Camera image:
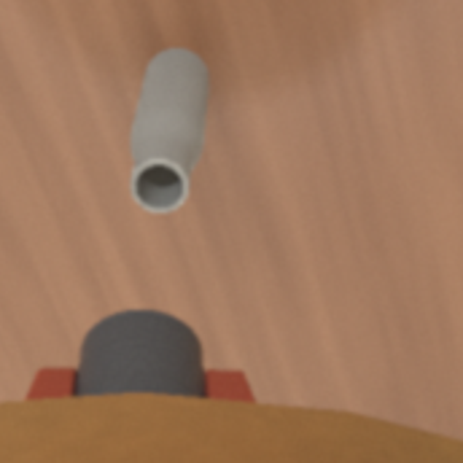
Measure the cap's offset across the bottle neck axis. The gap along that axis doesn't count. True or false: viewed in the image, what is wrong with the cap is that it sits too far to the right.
True

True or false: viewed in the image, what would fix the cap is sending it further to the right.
False

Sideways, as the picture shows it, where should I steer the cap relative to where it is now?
Further left

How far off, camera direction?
1.5 mm too close to the camera.

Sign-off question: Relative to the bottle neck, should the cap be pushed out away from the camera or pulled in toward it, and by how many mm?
Out away from the camera, 1.5 mm

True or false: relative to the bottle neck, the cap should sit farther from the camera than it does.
True

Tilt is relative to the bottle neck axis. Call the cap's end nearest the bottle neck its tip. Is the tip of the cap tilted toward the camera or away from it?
toward

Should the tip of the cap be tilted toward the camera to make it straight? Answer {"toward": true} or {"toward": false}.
{"toward": false}
